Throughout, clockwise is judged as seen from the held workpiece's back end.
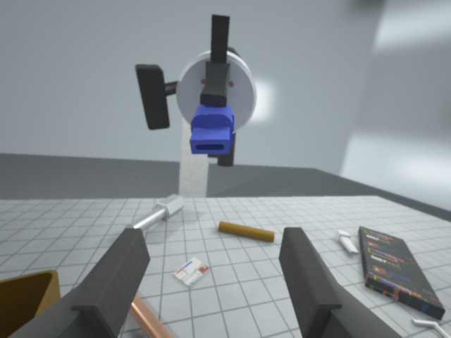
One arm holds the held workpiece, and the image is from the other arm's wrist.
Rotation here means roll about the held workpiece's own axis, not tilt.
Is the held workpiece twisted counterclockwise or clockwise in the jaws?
clockwise
